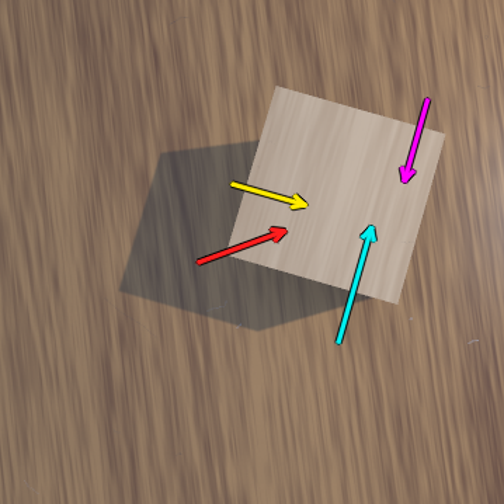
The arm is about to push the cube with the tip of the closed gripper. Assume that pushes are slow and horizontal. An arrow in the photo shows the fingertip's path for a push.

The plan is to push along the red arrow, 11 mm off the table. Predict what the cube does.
It slides, and turns counterclockwise by about 5° (seen from above).
